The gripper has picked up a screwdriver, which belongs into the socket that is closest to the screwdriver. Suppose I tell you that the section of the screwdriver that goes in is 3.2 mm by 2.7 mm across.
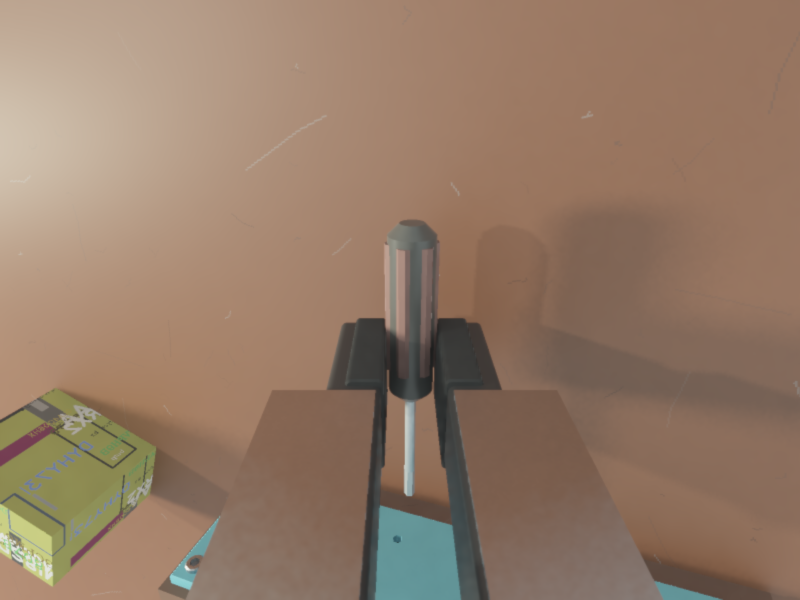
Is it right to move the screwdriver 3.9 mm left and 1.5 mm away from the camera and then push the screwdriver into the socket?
No. Roll the screwdriver 19° clockwise, as seen from its rear end. Then make that move, and push it straight in.
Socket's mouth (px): [397, 538]
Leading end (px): [409, 493]
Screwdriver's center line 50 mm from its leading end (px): [410, 358]
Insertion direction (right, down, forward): [0.00, 0.91, 0.41]
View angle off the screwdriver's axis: 44°
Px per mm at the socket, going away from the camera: 2.5
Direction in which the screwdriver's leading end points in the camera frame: [0.00, 0.91, 0.41]
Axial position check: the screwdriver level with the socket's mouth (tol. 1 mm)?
No
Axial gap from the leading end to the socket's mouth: 22.5 mm
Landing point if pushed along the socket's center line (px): [409, 542]
